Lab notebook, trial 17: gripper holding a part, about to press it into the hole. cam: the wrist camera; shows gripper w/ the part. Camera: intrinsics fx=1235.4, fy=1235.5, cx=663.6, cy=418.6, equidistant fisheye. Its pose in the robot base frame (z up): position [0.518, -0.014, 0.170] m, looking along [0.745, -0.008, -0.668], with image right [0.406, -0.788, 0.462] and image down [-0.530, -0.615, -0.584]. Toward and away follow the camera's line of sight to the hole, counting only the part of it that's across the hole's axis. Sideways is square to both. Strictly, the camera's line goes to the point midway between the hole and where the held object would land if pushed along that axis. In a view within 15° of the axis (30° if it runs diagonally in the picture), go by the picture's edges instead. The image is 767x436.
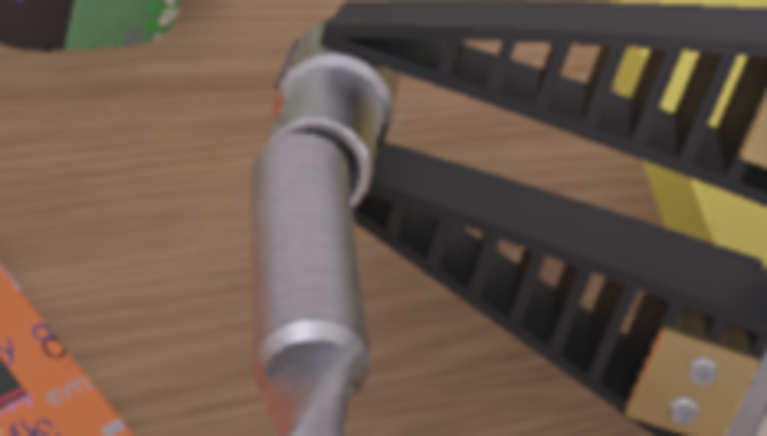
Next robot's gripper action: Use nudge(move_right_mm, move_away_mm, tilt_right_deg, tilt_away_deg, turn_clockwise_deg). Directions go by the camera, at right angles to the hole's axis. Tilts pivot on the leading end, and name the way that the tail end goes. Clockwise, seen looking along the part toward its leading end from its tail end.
nudge(2.1, 4.8, -11, -7, 0)
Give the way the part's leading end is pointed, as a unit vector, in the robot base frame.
[0.76, 0.63, -0.16]
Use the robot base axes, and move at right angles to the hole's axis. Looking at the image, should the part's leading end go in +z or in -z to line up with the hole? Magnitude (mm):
-z, 4.5 mm
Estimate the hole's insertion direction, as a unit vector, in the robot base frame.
[0.85, 0.45, -0.27]
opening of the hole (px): (315, 172)
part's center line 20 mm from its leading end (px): (304, 268)
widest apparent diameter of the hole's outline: 91 px
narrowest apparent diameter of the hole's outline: 83 px
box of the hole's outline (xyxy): [270, 129, 360, 213]
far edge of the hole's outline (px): (303, 211)
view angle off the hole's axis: 24.2°
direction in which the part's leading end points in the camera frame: [-0.26, -0.69, 0.67]
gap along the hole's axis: 11.4 mm
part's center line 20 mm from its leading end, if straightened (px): (276, 243)
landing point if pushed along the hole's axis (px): (309, 136)
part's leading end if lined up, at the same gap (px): (305, 208)
